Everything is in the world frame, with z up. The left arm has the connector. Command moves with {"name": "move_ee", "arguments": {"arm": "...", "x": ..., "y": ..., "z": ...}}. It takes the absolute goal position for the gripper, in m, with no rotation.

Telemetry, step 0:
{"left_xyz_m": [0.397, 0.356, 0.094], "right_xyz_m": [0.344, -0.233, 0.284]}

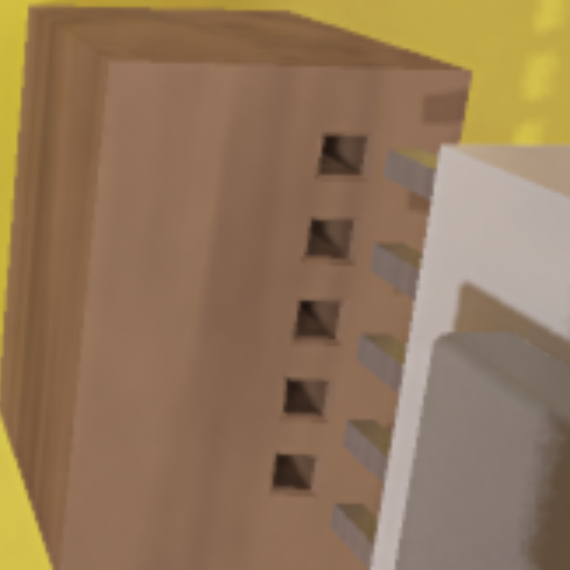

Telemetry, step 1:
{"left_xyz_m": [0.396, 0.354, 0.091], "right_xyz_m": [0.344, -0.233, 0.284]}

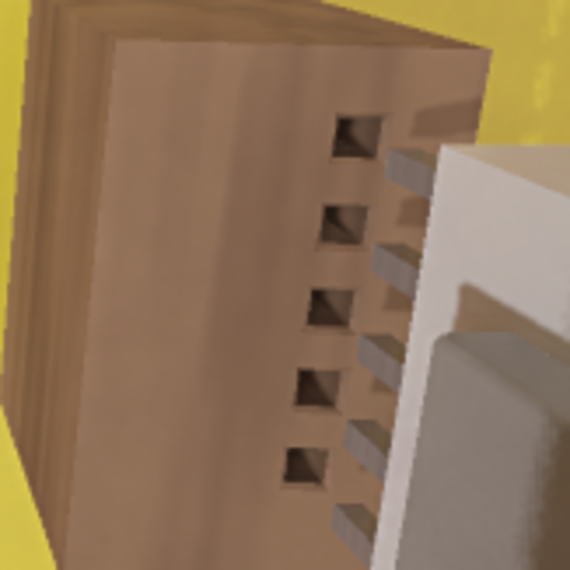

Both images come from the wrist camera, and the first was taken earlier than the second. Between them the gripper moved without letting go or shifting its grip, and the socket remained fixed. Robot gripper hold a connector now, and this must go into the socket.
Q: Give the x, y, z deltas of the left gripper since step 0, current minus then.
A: [-0.001, -0.002, -0.003]
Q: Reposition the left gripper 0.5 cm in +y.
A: {"name": "move_ee", "arguments": {"arm": "left", "x": 0.396, "y": 0.359, "z": 0.091}}
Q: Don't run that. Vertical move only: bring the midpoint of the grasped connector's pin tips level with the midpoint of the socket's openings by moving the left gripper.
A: {"name": "move_ee", "arguments": {"arm": "left", "x": 0.396, "y": 0.354, "z": 0.085}}
